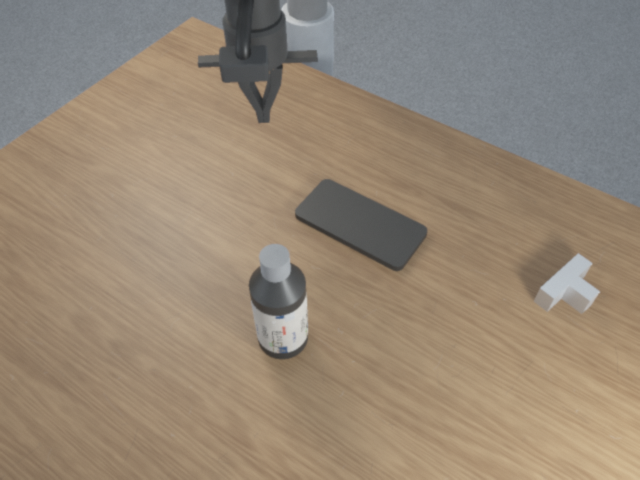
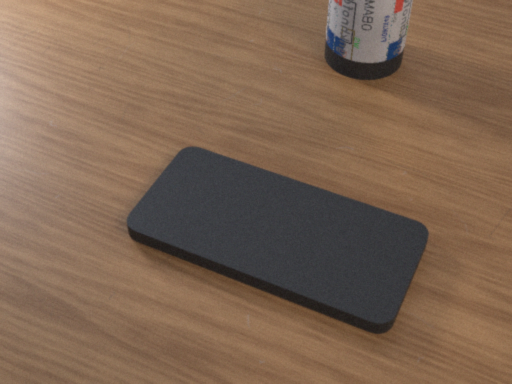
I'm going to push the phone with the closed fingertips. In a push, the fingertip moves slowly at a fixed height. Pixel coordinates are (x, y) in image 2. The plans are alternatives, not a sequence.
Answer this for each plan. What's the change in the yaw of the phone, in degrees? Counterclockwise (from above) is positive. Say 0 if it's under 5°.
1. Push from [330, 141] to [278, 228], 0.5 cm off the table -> 0
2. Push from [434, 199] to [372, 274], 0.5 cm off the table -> -26
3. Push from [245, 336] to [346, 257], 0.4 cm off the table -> 31
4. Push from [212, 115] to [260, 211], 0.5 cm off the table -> 20
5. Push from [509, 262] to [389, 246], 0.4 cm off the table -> 0
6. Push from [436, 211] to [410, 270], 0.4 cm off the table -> -19
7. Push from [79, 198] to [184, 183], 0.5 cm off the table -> -10
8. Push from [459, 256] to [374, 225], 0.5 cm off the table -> 11
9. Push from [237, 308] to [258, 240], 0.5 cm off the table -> -14
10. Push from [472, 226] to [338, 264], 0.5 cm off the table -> -15
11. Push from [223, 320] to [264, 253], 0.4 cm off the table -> 0
